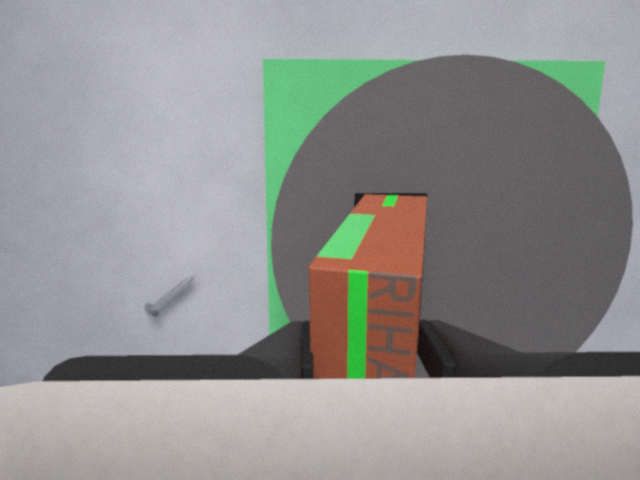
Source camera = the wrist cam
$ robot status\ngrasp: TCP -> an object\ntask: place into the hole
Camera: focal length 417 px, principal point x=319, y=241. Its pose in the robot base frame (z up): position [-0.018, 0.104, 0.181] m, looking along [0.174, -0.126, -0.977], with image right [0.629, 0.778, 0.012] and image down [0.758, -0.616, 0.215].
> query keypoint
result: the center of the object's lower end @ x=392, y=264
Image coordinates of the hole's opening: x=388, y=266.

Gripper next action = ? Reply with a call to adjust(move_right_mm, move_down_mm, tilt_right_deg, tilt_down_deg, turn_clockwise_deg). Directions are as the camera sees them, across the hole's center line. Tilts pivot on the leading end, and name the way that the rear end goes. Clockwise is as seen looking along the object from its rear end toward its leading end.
adjust(0.3, 3.4, 15, -5, 0)

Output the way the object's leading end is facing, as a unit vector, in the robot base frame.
[0.09, 0.26, -0.96]

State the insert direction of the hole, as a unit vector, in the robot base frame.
[0.00, 0.00, -1.00]

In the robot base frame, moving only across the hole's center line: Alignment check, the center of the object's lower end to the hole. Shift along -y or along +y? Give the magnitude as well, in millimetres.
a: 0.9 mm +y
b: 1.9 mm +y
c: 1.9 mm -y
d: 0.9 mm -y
c
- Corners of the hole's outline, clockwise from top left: x=354, y=192, x=427, y=192, x=419, y=335, x=351, y=335
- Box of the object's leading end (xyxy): [362, 194, 427, 330]
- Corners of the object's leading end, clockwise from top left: x=365, y=194, x=427, y=196, x=418, y=330, x=362, y=324
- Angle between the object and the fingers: 16 degrees
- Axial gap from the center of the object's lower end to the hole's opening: 9.6 mm
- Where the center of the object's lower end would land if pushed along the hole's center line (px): x=387, y=257
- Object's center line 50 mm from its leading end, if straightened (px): x=436, y=328
